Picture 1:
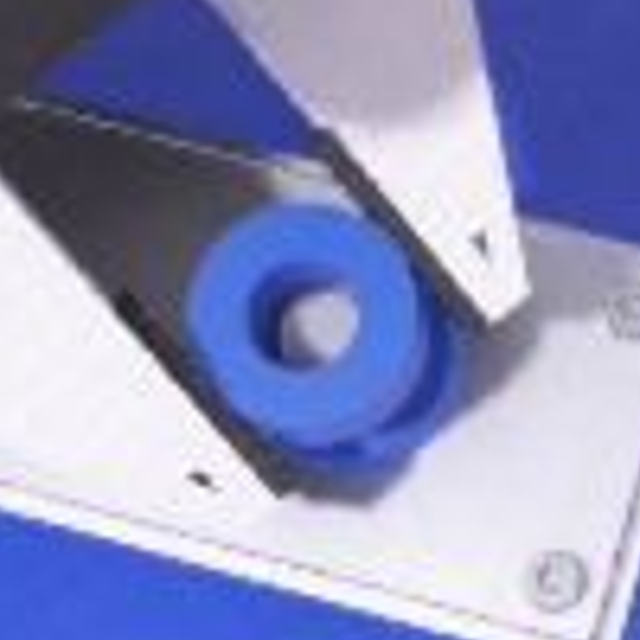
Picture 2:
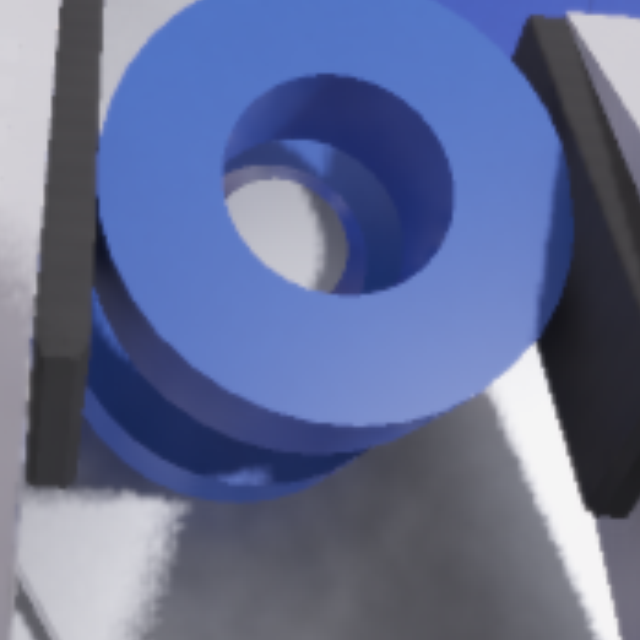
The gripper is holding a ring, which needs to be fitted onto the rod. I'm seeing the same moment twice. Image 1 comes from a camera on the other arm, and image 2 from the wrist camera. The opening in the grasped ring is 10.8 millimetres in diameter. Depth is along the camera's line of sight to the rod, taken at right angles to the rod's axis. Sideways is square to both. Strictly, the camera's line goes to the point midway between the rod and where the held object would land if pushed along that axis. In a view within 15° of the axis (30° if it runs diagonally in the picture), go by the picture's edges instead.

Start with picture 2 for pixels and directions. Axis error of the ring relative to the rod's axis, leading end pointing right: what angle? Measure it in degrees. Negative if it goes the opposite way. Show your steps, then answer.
Leading end at x=300, y=235
10 mm back along its center line: x=351, y=163
If it were straight, that would be at x=347, y=161
The difference has a component of 4.1 px right
At about 23.07 px/mm, that's 4.1 / 23.07 = 0.2 mm
Its tail end leans asin(0.2 / 10) = 1° that way, so its leading end points left
=> -1
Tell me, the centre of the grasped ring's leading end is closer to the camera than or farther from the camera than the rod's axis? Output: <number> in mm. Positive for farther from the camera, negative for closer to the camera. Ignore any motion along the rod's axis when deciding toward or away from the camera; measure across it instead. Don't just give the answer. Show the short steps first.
Picture 2: leading end at x=300, y=235, rod at x=279, y=243
Picture 1: leading end at x=318, y=334, rod at x=327, y=330
Let g be the gap along the axis, d the offset away from picture 2's camera, and s the offset to the right in picture 2
s ≈ 0.7 mm
In picture 2 it looks 0.9 mm out along the axis: 0.37 g + 0.93 d - 0.01 s = 0.9
In picture 1 it looks 0.2 mm out along the axis: 0.31 g - 0.86 d + 0.42 s = 0.2
Solving: g = 1.1 mm, d = 0.5 mm
=> 0.5
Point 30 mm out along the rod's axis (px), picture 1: x=263, y=245
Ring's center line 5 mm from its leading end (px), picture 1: x=307, y=321
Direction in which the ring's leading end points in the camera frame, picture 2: [-0.11, 0.39, 0.92]
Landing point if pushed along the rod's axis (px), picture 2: x=296, y=243
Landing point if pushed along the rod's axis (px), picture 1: x=320, y=337
